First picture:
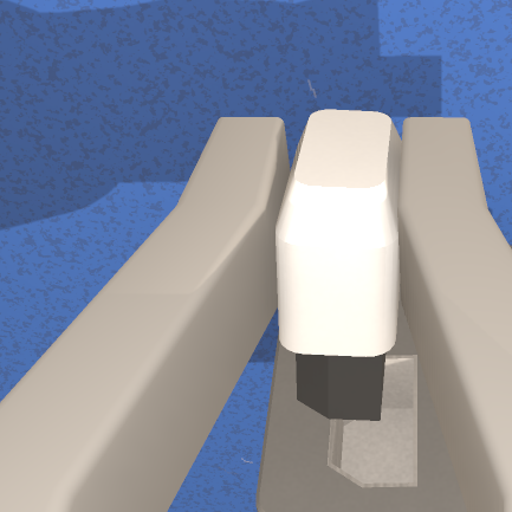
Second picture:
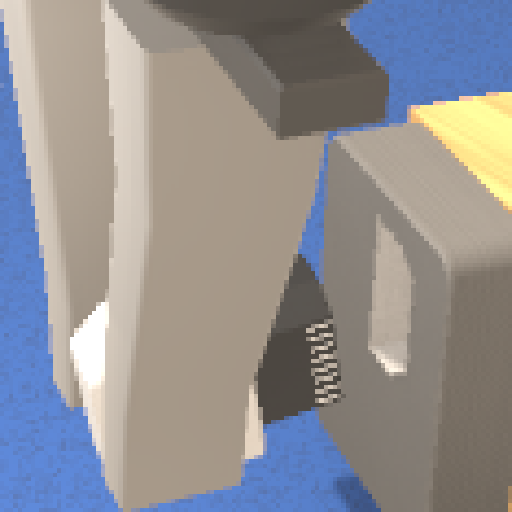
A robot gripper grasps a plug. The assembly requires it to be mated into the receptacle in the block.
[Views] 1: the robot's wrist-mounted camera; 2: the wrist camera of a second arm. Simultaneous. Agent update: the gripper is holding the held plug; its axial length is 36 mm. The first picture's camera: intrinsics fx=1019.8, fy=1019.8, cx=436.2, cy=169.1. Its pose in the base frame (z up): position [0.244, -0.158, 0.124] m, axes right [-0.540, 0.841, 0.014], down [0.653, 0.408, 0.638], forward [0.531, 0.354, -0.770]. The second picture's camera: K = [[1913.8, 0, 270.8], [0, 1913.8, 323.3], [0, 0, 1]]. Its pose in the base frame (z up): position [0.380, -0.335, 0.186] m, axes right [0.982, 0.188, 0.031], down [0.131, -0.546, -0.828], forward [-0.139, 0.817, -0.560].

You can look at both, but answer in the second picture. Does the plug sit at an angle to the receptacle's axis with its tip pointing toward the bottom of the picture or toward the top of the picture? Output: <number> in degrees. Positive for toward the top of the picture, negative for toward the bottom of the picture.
6

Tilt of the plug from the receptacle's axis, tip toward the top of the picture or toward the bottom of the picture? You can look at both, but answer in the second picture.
Up

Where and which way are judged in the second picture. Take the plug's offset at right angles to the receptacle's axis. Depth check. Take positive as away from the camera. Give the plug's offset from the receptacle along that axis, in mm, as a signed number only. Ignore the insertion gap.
-3

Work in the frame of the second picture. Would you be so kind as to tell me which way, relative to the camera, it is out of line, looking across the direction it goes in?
Toward the camera

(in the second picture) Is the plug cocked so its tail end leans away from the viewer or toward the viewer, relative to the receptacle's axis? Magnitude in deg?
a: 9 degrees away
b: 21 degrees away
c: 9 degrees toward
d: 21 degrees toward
a

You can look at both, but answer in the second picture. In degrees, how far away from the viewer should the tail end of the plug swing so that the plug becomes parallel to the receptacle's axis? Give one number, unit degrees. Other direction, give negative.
-9

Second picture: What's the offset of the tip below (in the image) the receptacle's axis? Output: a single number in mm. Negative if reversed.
2

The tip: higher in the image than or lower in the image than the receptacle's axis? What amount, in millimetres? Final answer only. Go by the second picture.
2 mm lower

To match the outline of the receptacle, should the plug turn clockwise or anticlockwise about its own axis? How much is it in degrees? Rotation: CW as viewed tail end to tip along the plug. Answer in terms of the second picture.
2 degrees anticlockwise
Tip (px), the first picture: (344, 364)
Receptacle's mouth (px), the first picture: (374, 417)
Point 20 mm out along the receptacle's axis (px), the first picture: (367, 330)
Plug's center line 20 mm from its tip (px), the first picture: (344, 250)
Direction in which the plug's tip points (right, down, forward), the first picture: [-0.05, 0.87, 0.49]
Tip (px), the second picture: (324, 335)
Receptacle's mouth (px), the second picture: (391, 306)
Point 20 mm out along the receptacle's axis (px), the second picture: (268, 331)
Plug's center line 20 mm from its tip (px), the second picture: (195, 376)
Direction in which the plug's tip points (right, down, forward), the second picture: [0.94, -0.30, 0.18]
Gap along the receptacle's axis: 13 mm
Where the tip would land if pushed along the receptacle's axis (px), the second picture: (402, 318)
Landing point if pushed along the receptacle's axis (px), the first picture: (349, 418)
